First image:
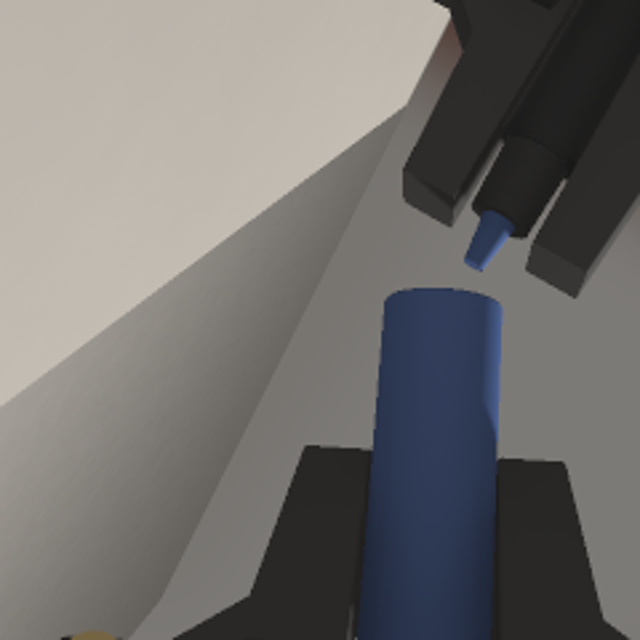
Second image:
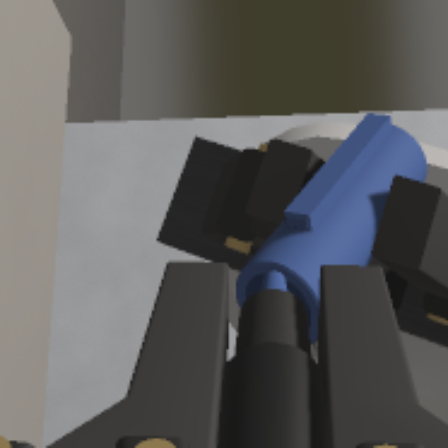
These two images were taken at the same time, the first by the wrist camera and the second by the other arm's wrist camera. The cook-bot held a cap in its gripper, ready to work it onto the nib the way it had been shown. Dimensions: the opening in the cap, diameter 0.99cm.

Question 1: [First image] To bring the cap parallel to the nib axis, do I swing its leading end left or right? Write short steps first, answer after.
Leading end at (443, 303)
30 mm back along its center line: (426, 603)
If it were straight, that would be at (293, 558)
The difference has a component of 137.2 px right
At about 10.15 px/mm, that's 137.2 / 10.15 = 13.5 mm
Its rear end leans asin(13.5 / 30) = 27° that way, so its leading end points left
Final answer: right
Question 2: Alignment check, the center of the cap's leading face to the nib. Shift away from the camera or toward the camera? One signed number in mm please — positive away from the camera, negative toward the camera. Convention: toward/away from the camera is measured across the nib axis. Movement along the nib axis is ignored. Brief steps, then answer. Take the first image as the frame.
The first image: leading end at (443, 303), nib at (473, 265)
The second image: leading end at (277, 306), nib at (274, 280)
Let g be the gap along the axis, d the offset away from the first image's camera, and s the offset to the right in the first image
s ≈ -0.7 mm
In the first image it looks 5.2 mm out along the axis: 0.96 g + 0.27 d = 5.2
In the second image it looks -3.2 mm out along the axis: 0.62 g + 0.78 d + 0.09 s = -3.2
Solving: g = 8.4 mm, d = -10.7 mm
Final answer: +10.7
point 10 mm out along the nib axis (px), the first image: (431, 336)
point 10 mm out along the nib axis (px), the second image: (274, 229)
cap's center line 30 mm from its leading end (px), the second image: (366, 189)
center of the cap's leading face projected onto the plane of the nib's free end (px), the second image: (277, 352)
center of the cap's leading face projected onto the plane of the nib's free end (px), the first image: (480, 239)
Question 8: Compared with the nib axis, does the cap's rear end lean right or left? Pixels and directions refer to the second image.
right
